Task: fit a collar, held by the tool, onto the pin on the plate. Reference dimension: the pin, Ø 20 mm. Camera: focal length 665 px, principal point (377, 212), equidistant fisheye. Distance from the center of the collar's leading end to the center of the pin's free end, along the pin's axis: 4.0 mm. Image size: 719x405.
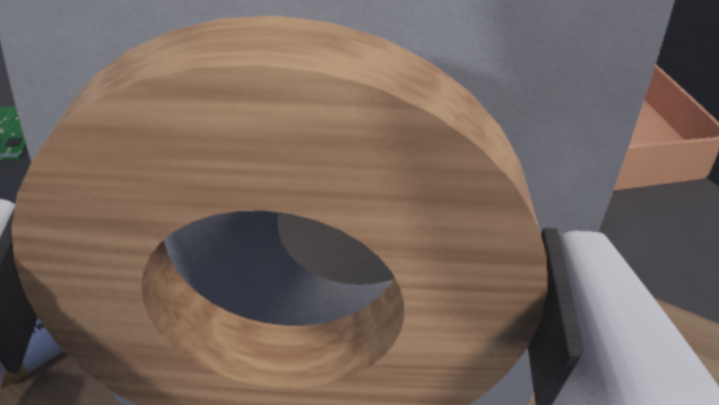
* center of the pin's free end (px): (359, 228)
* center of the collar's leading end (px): (280, 248)
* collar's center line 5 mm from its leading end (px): (276, 278)
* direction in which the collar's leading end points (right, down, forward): [0.00, -0.65, 0.76]
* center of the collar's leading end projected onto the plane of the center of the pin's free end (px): (284, 225)
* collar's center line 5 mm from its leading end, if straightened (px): (276, 278)

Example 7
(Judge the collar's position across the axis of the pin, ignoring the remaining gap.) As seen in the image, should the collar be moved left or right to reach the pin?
Right

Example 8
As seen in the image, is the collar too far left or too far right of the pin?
Too far left

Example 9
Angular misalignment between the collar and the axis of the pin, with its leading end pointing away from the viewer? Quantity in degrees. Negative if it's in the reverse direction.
0

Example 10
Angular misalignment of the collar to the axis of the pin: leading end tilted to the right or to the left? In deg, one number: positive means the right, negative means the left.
0

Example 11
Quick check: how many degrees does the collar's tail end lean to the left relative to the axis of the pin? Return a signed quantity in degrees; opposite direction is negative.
0
